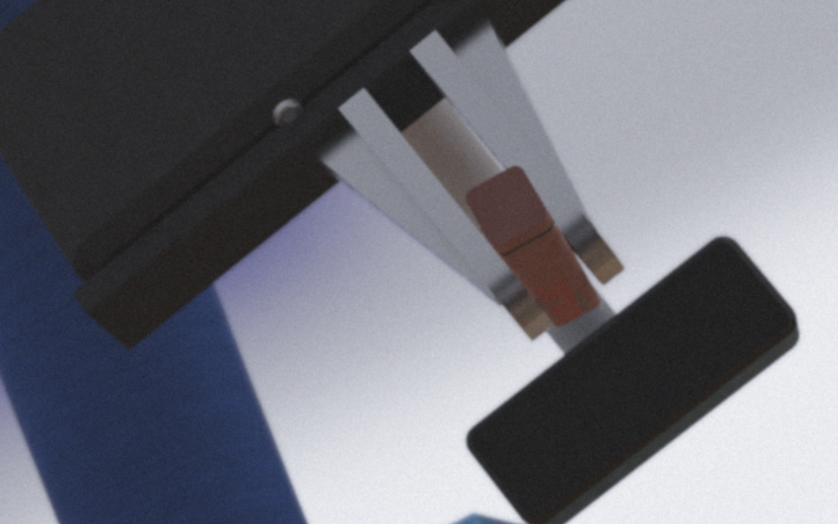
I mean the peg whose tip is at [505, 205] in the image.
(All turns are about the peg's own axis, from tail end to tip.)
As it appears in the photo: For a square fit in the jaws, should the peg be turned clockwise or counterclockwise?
Counterclockwise
